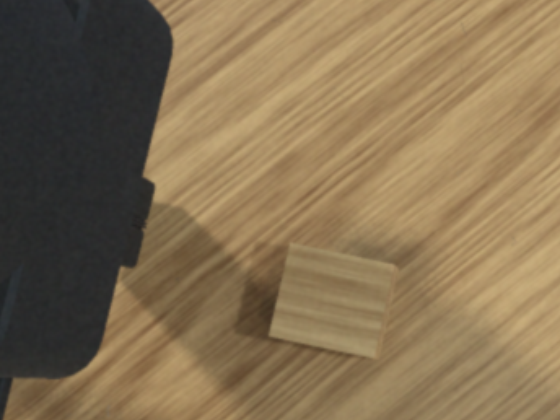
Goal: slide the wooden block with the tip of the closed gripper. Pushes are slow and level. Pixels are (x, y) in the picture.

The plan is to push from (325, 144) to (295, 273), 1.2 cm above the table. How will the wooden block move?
It slides, and turns counterclockwise by about 40° (seen from above).
